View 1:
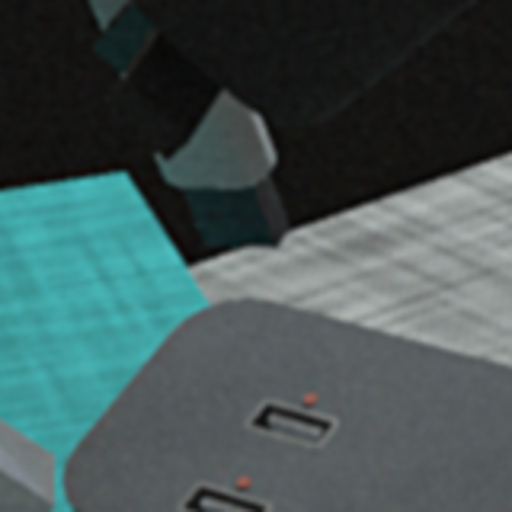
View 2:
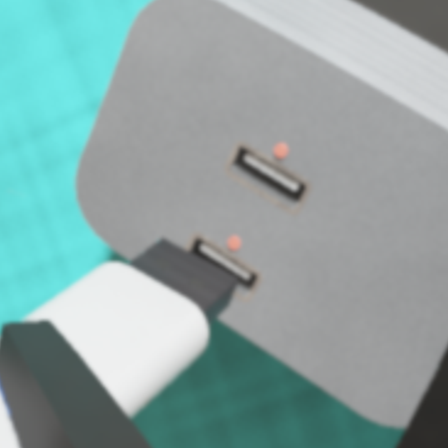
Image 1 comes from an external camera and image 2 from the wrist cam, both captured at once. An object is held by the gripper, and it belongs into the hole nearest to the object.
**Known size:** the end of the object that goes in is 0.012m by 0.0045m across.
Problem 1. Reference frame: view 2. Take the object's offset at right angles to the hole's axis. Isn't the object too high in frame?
Yes
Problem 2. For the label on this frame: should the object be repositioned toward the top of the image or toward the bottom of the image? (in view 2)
Bottom
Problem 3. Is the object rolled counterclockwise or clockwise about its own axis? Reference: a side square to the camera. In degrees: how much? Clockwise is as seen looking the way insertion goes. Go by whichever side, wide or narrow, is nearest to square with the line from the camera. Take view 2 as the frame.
27° counterclockwise
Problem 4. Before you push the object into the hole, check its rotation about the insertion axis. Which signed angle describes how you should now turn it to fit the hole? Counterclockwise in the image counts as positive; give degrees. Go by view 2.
-9°
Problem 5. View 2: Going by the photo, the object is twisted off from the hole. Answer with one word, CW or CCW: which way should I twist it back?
CW
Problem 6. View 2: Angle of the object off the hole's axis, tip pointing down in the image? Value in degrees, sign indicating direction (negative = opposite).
2
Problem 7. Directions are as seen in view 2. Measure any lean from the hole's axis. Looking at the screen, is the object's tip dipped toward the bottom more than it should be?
Yes
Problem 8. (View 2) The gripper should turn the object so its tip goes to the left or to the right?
So the tip goes to the left.
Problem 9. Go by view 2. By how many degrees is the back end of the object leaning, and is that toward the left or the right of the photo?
6°, toward the left.
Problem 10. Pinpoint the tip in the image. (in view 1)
x=248, y=238
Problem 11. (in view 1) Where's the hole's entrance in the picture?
x=291, y=424
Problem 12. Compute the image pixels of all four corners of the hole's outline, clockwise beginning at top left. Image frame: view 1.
x=267, y=403, x=334, y=423, x=316, y=445, x=249, y=425
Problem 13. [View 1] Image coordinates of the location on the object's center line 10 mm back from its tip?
x=225, y=181
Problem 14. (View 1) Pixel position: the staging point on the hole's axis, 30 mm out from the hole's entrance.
x=242, y=273
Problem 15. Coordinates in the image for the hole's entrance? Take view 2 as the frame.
x=267, y=177
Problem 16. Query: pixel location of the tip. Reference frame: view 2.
x=196, y=271
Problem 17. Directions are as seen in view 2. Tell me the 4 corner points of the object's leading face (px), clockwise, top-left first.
x=162, y=235, x=240, y=278, x=229, y=307, x=153, y=264
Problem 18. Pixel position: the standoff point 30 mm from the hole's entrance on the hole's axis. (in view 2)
x=196, y=266
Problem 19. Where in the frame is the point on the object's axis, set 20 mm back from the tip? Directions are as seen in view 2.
x=116, y=337
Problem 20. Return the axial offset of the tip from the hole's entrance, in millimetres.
34.7
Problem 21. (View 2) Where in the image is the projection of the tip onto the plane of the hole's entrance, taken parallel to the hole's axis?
x=278, y=167
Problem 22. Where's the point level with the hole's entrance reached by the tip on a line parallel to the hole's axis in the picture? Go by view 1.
x=305, y=413
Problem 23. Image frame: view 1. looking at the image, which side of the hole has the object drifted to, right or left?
right
